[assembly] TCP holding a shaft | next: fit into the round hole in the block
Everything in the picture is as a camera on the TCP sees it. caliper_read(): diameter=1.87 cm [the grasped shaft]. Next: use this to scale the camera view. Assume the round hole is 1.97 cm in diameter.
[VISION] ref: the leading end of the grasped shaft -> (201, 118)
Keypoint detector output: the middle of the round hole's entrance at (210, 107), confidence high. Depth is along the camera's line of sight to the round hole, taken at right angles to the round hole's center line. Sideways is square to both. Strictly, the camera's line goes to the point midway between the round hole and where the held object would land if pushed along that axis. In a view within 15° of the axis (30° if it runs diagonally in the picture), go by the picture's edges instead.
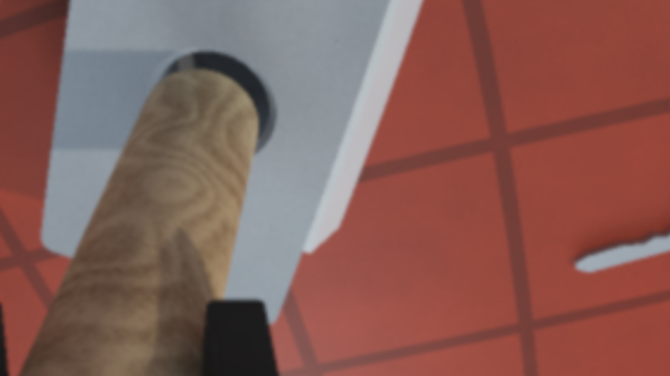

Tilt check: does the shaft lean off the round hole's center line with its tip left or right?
left
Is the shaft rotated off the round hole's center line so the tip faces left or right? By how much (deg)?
left, 5°
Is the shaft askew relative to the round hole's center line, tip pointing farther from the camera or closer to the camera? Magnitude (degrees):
farther, 6°
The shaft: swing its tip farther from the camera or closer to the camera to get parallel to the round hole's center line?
closer
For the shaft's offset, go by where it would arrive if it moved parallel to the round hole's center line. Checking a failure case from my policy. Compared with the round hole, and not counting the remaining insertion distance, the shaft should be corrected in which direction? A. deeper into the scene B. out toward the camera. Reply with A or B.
A
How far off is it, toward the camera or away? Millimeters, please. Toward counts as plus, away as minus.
+1.1 mm
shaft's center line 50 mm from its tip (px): (139, 305)
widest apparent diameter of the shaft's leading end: 95 px
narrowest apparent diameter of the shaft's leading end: 83 px
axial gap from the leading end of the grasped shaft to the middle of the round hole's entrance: 6.2 mm
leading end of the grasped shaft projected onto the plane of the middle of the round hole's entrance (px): (210, 101)
